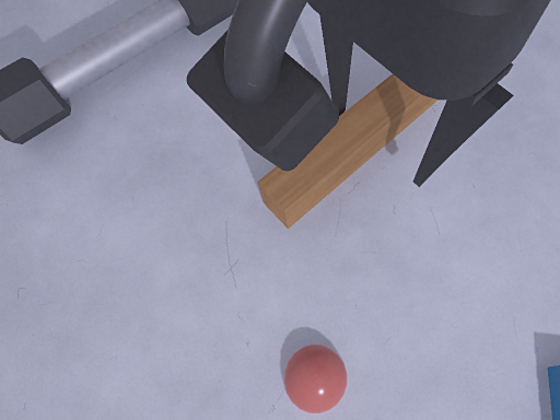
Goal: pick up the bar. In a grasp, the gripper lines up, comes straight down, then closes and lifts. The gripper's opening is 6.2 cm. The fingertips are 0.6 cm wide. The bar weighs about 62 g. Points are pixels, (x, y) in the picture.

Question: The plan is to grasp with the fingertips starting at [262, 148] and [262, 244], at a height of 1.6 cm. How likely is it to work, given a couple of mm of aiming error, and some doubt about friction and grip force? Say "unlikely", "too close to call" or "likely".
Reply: unlikely
